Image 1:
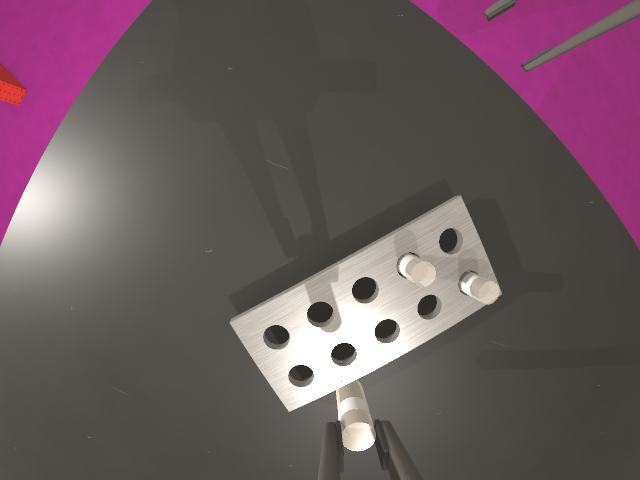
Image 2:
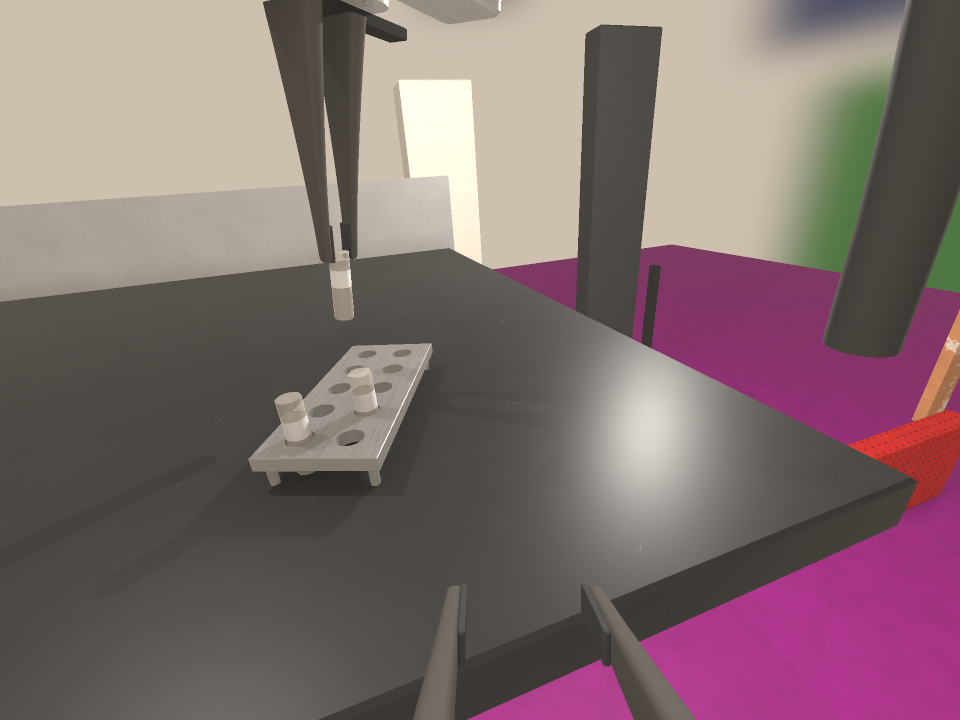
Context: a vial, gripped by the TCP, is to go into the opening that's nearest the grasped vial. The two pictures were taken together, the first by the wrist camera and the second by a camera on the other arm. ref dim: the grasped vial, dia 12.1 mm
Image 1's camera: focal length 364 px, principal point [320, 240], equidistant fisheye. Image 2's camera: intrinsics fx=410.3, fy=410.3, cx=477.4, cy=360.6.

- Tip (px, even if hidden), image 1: [349, 389]
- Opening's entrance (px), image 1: [343, 354]
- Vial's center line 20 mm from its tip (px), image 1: [352, 408]
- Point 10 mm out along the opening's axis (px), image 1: [346, 362]
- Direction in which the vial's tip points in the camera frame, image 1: [0.00, 0.00, 1.00]
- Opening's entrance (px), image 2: [354, 369]
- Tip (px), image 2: [344, 317]
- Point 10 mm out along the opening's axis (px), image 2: [351, 356]
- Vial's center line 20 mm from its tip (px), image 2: [341, 287]
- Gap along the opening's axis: 37 mm
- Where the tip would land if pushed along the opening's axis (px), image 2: [355, 368]
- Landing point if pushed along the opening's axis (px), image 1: [340, 356]

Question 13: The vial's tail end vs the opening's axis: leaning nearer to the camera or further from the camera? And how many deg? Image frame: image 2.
Nearer, 3°

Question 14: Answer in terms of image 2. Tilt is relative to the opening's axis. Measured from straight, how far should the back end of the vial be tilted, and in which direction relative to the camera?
3°, away from the camera

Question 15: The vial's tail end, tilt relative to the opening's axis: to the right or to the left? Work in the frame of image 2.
Right

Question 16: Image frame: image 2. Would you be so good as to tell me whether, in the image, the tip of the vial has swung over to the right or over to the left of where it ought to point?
It has swung 6° over to the left.

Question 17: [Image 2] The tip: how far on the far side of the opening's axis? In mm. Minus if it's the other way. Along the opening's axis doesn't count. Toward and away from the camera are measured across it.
+2

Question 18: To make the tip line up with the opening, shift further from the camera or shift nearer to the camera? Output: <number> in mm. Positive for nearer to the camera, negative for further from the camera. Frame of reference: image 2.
+2
